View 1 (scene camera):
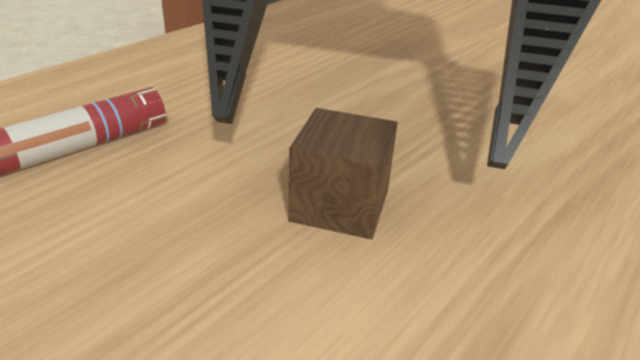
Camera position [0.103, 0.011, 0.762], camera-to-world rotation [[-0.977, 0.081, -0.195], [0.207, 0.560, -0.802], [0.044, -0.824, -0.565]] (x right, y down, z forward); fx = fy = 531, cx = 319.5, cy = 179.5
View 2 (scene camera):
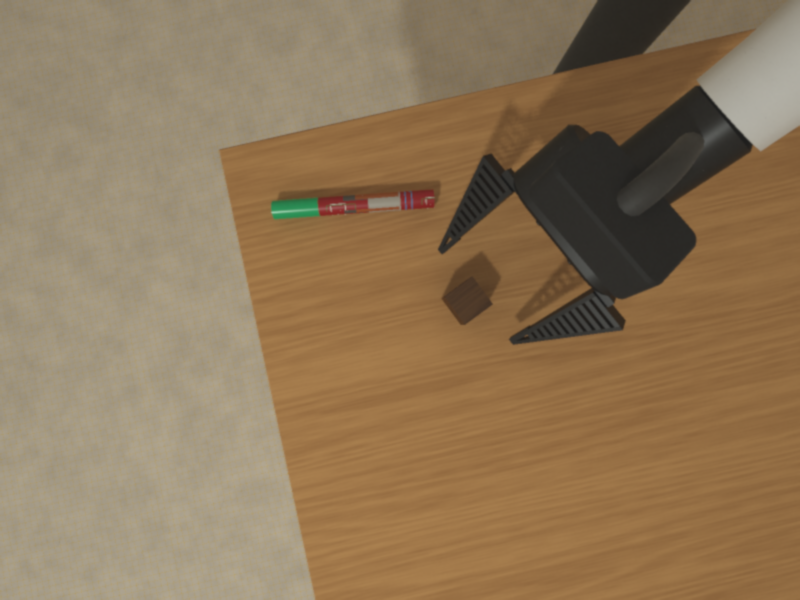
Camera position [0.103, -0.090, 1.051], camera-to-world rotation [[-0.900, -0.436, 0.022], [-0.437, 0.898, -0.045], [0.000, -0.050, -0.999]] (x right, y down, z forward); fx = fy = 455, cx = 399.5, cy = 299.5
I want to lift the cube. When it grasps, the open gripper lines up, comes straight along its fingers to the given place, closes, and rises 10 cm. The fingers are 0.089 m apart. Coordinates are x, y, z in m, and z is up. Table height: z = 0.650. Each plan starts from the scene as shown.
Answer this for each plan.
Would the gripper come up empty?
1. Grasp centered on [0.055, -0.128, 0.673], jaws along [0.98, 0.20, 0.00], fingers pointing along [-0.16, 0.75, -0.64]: No.
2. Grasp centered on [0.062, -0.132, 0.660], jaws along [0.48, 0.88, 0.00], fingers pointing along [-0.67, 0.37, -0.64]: No.
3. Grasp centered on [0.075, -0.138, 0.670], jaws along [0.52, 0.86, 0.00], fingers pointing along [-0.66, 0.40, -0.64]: Yes.
